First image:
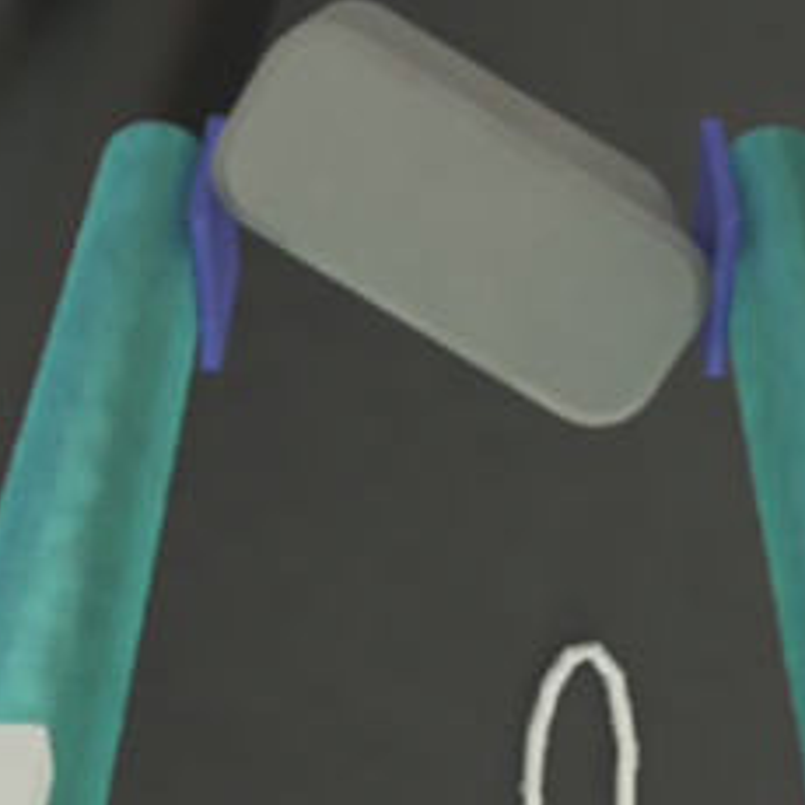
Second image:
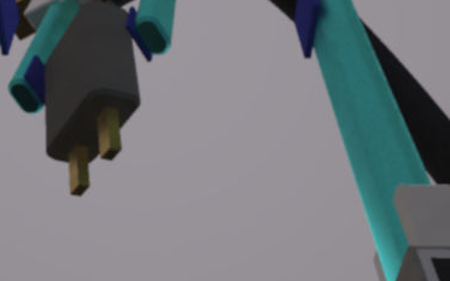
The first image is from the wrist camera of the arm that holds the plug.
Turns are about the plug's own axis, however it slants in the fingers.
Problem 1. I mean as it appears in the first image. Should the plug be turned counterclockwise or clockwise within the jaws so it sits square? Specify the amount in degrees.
Counterclockwise, 31°

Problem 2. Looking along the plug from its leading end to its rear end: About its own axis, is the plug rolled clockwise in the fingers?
No
